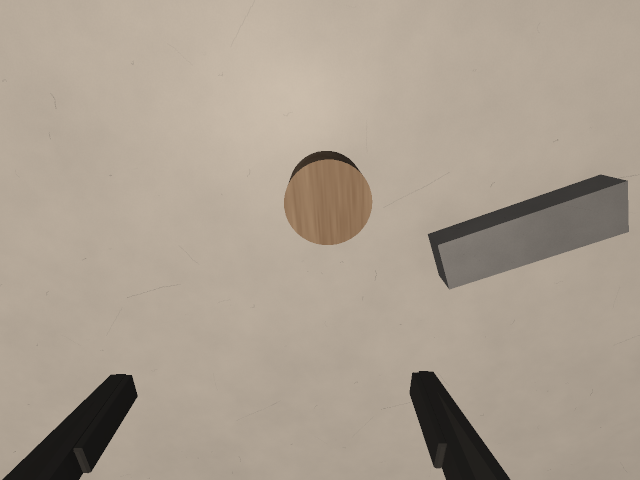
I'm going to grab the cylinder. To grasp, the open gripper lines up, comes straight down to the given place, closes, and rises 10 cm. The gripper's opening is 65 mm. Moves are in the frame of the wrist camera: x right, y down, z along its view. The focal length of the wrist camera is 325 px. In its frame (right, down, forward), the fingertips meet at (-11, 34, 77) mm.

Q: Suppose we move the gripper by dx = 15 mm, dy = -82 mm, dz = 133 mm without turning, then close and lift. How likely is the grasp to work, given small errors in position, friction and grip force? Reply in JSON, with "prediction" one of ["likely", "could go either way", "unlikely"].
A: {"prediction": "could go either way"}
